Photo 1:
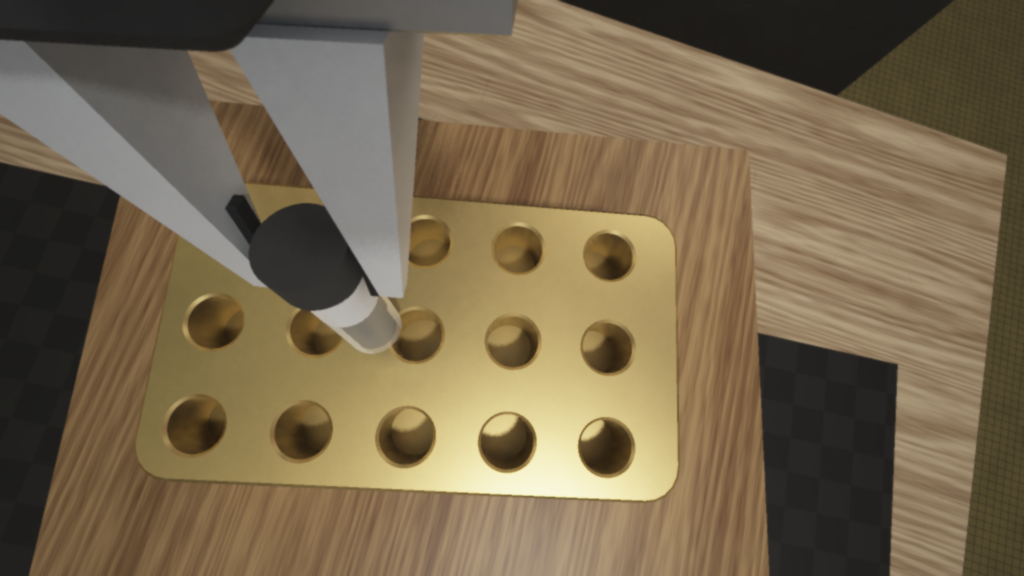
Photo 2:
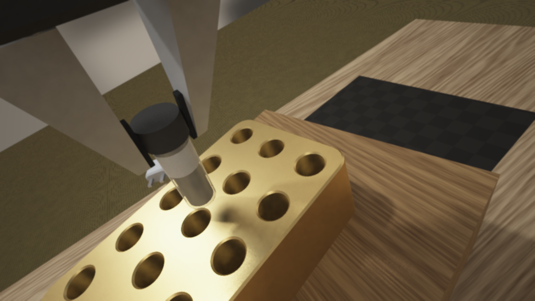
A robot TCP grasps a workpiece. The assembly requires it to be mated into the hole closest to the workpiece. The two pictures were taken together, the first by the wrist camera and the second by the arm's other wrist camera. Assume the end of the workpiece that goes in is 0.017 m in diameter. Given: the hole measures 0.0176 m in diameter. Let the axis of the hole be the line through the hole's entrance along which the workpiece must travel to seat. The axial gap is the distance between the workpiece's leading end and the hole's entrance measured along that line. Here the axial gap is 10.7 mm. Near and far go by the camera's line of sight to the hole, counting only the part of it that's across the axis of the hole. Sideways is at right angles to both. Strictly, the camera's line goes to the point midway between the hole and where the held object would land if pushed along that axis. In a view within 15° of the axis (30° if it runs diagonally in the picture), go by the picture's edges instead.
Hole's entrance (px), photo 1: [415, 335]
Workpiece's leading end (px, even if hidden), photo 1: [375, 328]
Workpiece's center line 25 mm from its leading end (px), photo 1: [349, 300]
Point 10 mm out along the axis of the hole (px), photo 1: [412, 331]
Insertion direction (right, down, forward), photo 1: [-0.07, 0.20, 0.98]
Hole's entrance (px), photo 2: [195, 222]
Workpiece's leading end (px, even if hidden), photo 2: [201, 197]
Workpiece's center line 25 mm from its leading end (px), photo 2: [184, 168]
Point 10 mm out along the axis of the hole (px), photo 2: [186, 212]
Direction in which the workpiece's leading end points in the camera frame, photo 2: [0.16, 0.70, 0.70]
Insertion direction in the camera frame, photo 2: [0.34, 0.70, 0.63]
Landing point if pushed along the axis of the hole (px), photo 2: [210, 207]
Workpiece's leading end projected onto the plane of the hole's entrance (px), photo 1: [381, 331]
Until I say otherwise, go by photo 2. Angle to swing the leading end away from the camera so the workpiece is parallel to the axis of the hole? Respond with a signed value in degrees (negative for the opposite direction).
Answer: -10
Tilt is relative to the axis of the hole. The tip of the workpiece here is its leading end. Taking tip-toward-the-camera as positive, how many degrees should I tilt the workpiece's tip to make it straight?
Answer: 10 degrees
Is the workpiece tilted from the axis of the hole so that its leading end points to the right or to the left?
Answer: Left
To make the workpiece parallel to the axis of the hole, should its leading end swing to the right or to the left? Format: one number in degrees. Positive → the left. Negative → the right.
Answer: -6
